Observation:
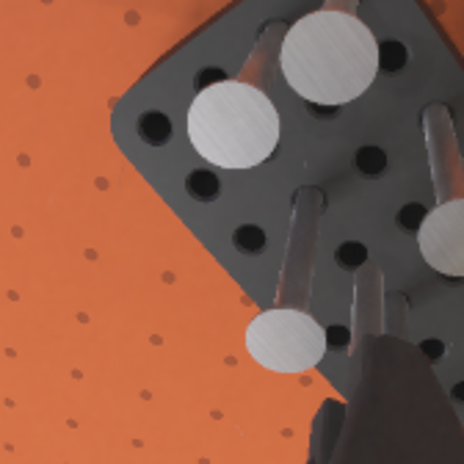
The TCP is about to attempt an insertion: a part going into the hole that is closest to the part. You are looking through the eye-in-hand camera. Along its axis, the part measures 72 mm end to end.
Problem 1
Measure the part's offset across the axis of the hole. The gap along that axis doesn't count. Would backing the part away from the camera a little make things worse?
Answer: No
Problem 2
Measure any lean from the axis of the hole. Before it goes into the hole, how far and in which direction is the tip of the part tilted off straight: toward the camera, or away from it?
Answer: 6.6° away from the camera
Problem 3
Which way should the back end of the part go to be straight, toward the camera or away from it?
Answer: Away from the camera, by 6.6°.
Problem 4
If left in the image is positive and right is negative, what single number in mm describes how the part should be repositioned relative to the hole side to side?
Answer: +3.4 mm
